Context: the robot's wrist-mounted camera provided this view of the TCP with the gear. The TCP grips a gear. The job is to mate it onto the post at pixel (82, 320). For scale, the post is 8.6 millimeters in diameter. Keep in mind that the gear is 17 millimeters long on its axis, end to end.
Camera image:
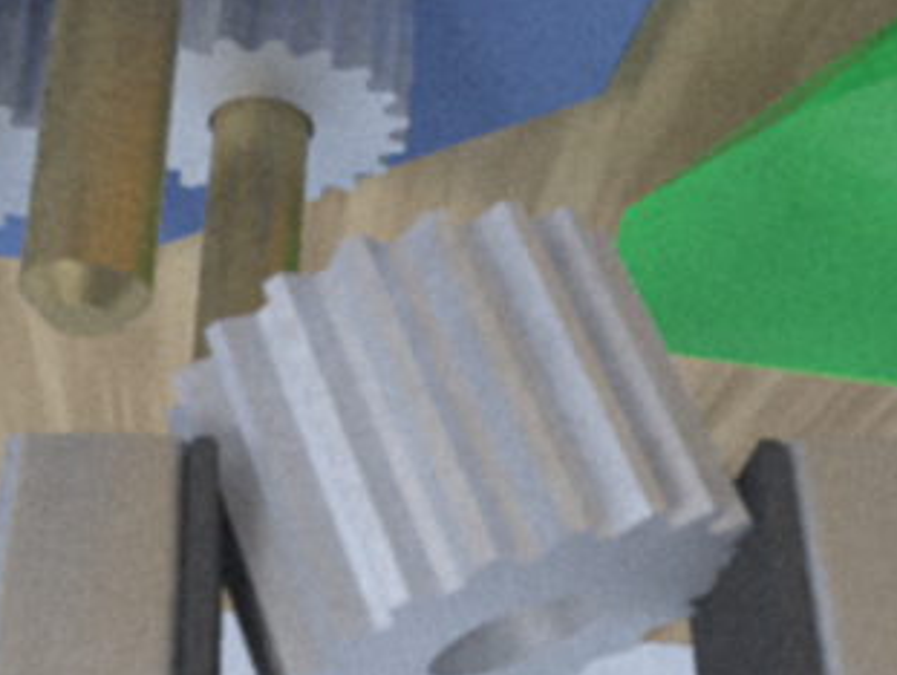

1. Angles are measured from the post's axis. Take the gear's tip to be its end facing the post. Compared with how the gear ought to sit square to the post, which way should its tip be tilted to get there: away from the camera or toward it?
Toward it

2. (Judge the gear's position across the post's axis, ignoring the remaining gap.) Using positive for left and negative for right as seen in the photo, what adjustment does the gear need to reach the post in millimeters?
+18.2 mm

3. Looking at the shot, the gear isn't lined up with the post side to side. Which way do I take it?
Left

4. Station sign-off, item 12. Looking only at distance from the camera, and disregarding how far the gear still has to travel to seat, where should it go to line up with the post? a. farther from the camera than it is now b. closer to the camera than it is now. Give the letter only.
a

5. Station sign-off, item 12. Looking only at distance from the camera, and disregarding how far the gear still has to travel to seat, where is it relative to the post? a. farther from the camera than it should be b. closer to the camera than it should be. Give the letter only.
b

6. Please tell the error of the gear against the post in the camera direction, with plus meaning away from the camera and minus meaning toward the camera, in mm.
-13.3 mm

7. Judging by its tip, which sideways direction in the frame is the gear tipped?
Left

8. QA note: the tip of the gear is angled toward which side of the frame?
Left
